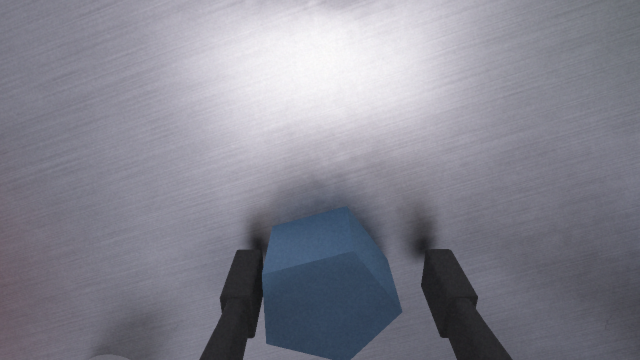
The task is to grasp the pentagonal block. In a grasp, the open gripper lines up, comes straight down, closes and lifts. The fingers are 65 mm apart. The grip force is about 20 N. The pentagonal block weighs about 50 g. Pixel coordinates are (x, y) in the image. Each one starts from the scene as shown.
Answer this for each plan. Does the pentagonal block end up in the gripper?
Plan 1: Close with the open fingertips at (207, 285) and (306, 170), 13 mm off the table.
No.
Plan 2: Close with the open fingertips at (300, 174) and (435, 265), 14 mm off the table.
No.
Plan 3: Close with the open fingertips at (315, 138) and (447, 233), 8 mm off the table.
No.
